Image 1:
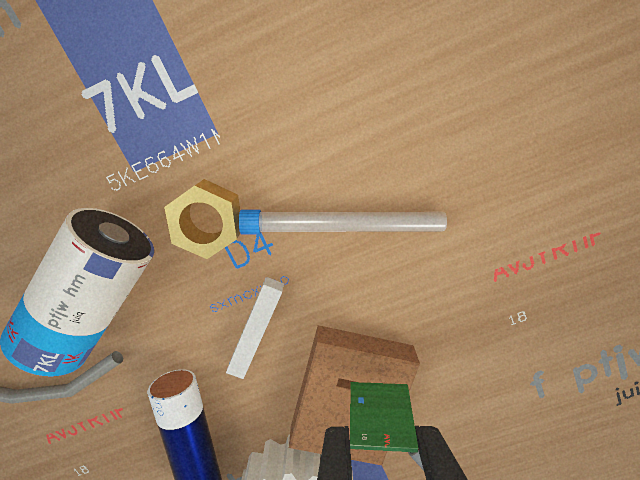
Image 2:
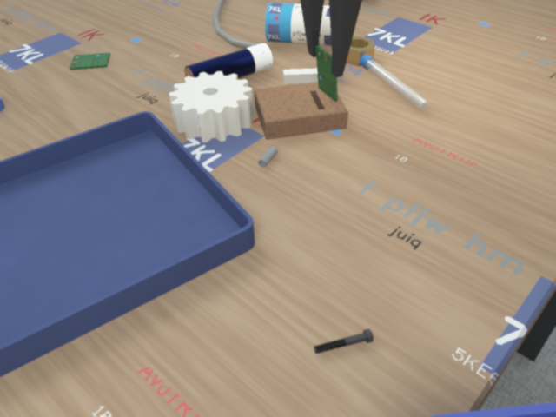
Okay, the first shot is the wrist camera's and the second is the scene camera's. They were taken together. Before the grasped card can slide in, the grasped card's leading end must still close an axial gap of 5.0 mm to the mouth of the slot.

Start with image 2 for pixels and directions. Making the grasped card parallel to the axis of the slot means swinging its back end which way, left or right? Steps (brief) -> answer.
Leading end at [327, 94]
30 mm back along its center line: [325, 54]
If it were straight, that would be at [329, 54]
The difference has a component of 4.3 px left
At about 1.5 px/mm, that's 4.3 / 1.5 = 2.9 mm
Its back end leans asin(2.9 / 30) = 6° that way, so its leading end points right
Answer: Right

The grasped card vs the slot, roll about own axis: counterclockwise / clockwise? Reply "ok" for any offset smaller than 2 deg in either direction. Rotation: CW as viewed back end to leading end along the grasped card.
Counterclockwise

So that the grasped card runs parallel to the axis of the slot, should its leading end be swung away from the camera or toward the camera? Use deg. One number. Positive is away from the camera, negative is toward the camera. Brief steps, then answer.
If it were straight, the grasped card would be seen about 60° from end-on
It's seen about 61° from end-on
Its back end leans 61 - 60 = 1° away from the camera, so its leading end points toward the camera
Answer: 1
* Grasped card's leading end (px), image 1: [378, 384]
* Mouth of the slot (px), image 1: [366, 388]
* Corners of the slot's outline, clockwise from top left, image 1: [338, 378], [396, 390], [393, 398], [336, 386]
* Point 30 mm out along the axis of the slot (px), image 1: [374, 442]
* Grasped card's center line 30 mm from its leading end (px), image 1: [383, 444]
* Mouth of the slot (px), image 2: [317, 99]
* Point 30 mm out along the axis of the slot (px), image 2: [318, 60]
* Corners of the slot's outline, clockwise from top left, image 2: [309, 91], [315, 90], [325, 109], [319, 109]
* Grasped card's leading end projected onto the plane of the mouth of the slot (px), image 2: [327, 100]
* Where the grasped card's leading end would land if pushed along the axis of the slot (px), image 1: [377, 377]

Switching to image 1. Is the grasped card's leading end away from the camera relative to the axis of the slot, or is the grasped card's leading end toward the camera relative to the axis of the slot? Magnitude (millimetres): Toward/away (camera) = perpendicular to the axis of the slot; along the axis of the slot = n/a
Toward, 5.1 mm

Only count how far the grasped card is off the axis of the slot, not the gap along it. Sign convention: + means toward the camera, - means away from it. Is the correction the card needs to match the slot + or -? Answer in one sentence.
The correction is -.
